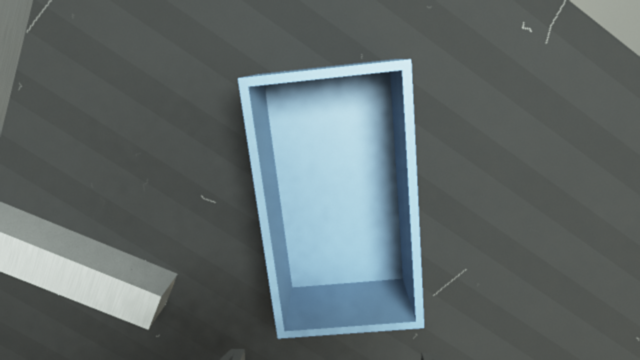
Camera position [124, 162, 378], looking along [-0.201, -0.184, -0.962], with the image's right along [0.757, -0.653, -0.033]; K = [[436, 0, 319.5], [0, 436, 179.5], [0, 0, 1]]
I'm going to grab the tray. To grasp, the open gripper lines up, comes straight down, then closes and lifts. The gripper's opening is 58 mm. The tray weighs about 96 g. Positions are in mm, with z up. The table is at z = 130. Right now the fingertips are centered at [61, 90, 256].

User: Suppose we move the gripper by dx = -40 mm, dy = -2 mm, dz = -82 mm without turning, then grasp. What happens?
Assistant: It's held firmly, and lifts cleanly.

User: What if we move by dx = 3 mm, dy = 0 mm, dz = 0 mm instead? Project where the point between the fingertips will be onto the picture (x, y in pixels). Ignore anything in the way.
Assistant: [339, 353]
